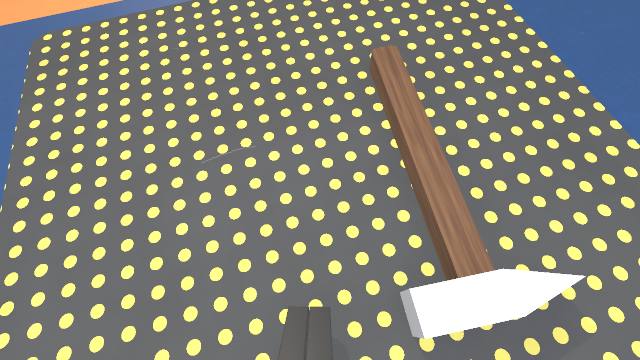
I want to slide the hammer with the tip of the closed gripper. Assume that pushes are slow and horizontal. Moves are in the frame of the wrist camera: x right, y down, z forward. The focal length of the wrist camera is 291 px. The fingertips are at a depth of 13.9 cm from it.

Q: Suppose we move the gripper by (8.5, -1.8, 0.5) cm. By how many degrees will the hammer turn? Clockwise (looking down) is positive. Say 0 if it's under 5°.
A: 0
